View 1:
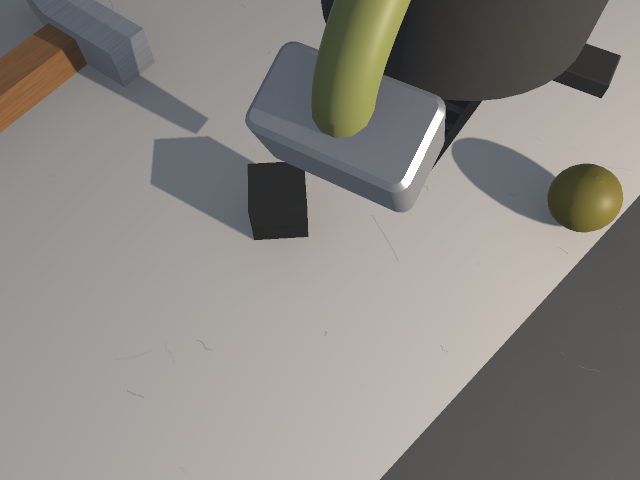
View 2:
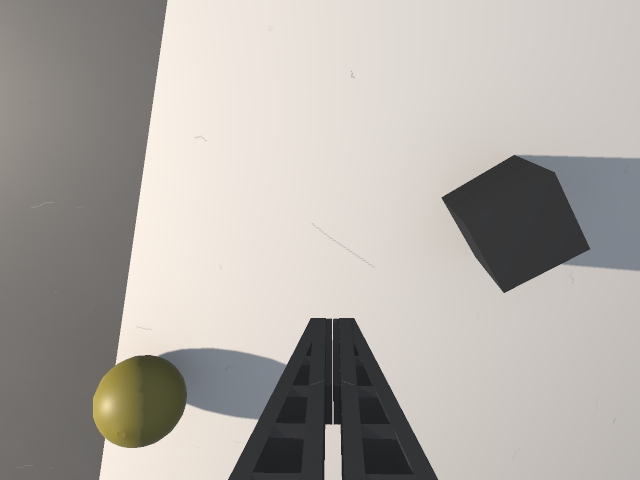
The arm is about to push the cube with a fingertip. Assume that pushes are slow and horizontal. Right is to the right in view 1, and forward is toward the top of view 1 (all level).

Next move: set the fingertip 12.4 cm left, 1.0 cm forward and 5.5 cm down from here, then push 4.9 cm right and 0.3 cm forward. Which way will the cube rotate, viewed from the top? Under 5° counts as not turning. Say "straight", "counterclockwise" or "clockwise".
straight
